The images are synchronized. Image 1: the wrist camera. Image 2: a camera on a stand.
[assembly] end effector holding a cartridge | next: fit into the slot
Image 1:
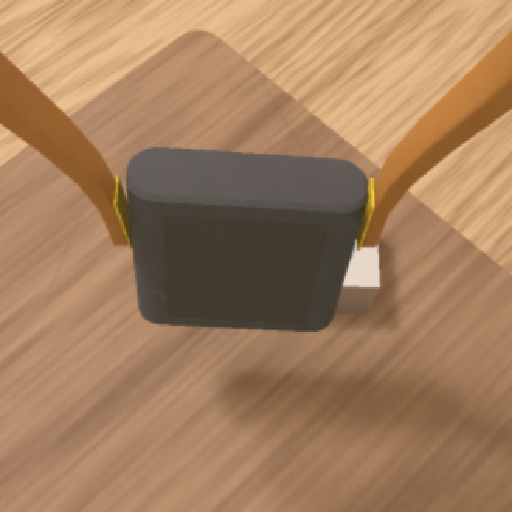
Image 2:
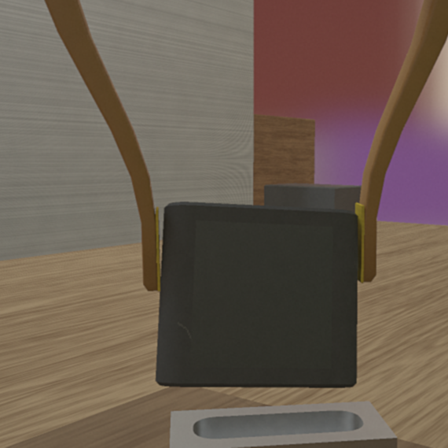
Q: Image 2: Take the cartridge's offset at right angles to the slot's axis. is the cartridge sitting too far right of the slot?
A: no
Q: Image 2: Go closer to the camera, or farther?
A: Farther.
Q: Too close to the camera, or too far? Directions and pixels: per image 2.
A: Too close.
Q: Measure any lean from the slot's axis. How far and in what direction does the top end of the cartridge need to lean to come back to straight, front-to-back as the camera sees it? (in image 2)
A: 14° toward the camera
